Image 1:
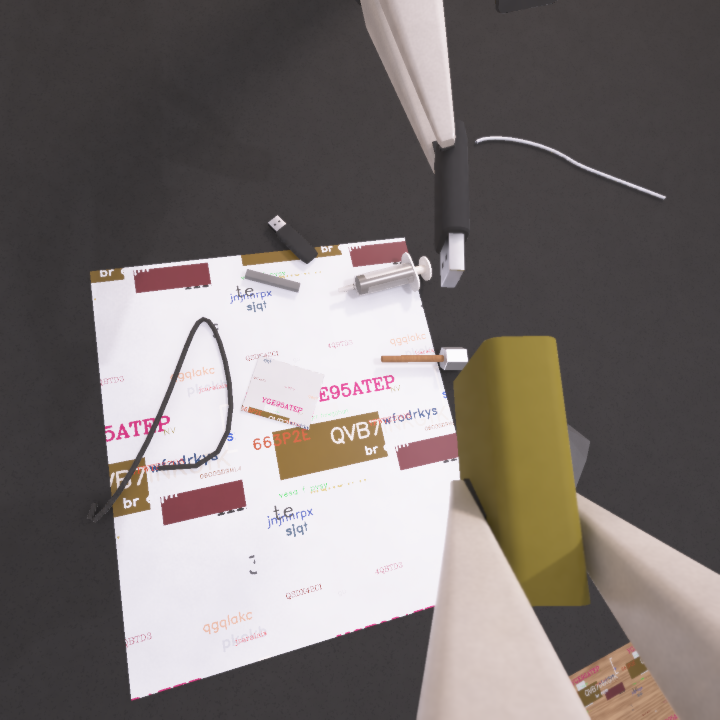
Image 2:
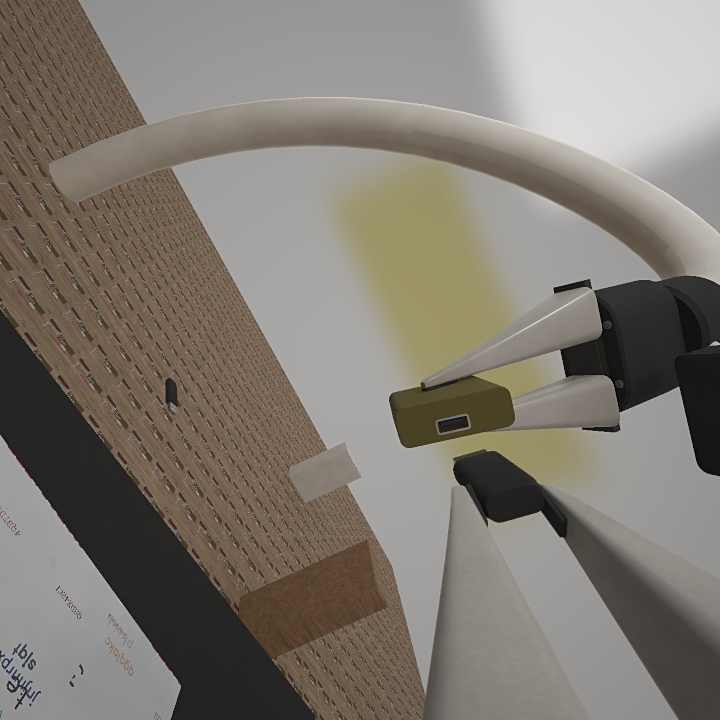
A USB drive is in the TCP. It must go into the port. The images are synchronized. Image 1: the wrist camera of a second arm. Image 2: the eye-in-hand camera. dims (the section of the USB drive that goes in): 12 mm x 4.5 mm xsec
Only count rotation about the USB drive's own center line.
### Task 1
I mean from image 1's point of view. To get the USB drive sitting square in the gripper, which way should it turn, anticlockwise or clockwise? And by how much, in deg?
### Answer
anticlockwise, 14.7°

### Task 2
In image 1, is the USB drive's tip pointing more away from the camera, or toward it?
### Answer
toward
